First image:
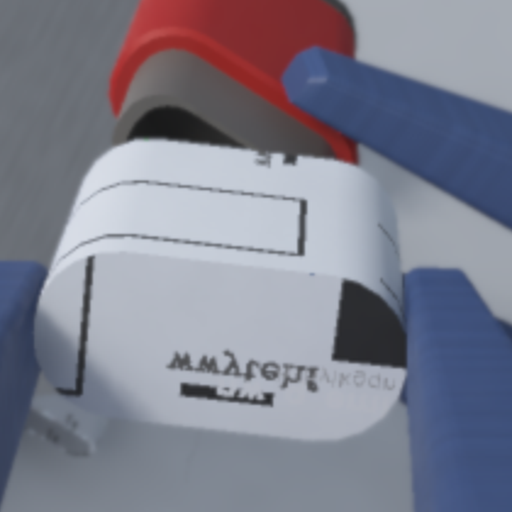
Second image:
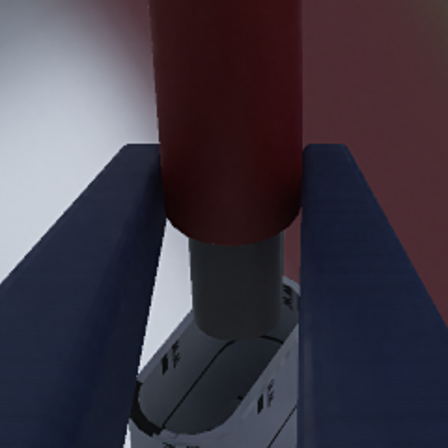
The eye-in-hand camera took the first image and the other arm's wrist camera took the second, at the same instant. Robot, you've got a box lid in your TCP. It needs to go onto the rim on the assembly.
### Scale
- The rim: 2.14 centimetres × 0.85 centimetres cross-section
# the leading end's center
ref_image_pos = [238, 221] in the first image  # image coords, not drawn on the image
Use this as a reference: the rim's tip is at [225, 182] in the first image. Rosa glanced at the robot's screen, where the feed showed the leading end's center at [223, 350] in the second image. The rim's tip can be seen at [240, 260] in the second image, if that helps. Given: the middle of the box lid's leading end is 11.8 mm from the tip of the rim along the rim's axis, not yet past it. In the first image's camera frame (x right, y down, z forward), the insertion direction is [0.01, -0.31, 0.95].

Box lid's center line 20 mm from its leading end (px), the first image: [222, 335]
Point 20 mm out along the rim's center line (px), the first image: [209, 280]
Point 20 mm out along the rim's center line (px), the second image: [246, 399]
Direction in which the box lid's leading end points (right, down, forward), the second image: [0.00, -0.85, -0.53]
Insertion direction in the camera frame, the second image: [0.00, -0.85, -0.53]
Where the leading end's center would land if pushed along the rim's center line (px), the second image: [219, 265]
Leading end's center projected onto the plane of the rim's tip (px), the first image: [245, 168]

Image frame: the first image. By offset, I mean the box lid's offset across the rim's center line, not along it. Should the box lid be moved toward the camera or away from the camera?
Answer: away from the camera

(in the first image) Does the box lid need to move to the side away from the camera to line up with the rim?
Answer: Yes

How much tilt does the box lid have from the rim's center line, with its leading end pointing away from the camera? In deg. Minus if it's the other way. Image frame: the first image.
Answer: 0

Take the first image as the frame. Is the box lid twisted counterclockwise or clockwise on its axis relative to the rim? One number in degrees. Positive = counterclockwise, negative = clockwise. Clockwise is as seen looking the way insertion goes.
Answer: 27

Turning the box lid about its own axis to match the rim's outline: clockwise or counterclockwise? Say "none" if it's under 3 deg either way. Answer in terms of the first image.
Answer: Clockwise

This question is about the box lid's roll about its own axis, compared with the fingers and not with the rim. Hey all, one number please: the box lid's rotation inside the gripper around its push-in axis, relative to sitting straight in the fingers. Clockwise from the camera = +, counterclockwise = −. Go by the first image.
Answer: 6°

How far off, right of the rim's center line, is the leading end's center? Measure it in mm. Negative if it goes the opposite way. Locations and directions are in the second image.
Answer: -2.1

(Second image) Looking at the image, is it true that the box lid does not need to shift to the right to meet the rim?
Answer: No
